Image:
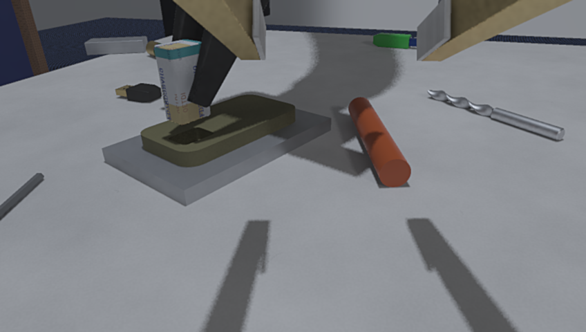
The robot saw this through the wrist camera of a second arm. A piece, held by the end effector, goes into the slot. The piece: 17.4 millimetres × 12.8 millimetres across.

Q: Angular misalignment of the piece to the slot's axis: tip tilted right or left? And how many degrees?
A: 0.3° right
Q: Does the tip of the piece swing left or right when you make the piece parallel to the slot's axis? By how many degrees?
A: 0.3° left
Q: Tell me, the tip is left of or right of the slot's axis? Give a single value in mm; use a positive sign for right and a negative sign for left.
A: 0
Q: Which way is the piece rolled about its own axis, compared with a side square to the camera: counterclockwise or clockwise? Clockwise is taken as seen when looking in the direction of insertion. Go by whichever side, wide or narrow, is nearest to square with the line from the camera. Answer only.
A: Counterclockwise
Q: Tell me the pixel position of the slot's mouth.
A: (191, 135)
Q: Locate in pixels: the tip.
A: (188, 117)
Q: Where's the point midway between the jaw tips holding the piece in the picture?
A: (186, 101)
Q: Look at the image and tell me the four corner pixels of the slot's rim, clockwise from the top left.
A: (166, 138), (197, 126), (215, 133), (184, 145)
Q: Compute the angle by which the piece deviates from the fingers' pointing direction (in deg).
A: 32.1
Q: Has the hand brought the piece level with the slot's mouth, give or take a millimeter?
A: No
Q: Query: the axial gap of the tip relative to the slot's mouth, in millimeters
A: 9
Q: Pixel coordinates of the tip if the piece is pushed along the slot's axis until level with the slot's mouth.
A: (191, 135)
